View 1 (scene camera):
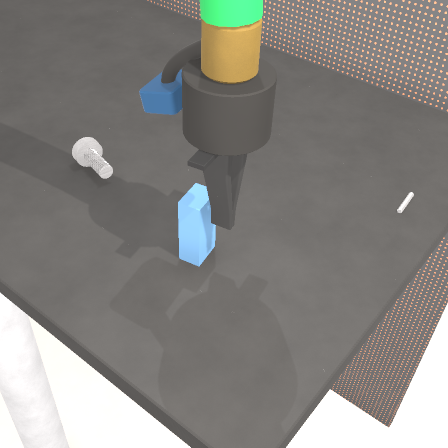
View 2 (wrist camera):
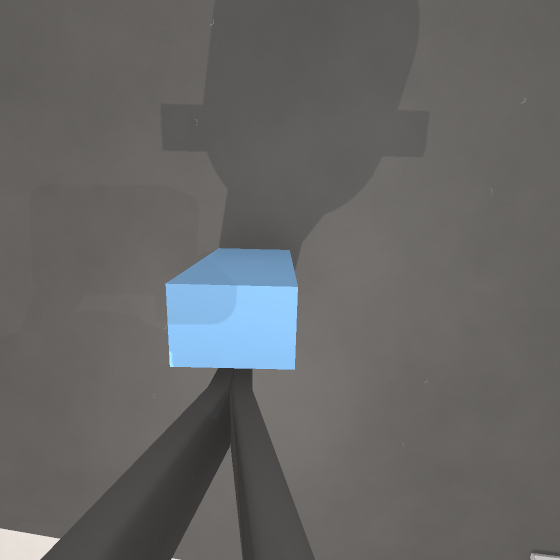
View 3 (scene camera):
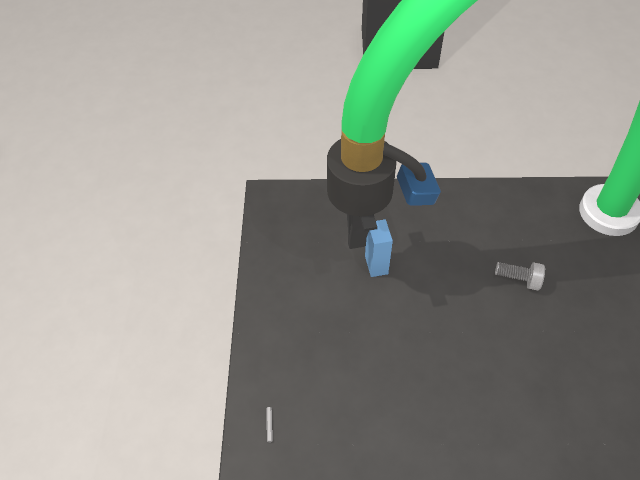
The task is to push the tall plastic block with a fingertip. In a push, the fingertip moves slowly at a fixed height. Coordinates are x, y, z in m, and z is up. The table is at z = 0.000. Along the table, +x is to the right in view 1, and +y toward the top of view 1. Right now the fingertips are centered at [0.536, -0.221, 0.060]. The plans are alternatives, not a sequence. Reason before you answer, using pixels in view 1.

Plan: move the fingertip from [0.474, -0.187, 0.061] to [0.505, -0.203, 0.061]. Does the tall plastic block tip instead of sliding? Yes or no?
Center of mass: [197, 225]
Path: [166, 200] to [193, 211]
The push is 0.061 m up, and the edge of the base is 0.013 m past the center of mass.
Tipping takes table friction over about 0.2, and most tables have more.
Answer: Yes

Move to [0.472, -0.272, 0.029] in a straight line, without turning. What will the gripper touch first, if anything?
Path of the gripper's tip: [222, 223] to [159, 277]
Height above the table: 0.060 m to 0.029 m
After 0.018 m, a finger hits the tall plastic block at [204, 204].
Answer: The tall plastic block
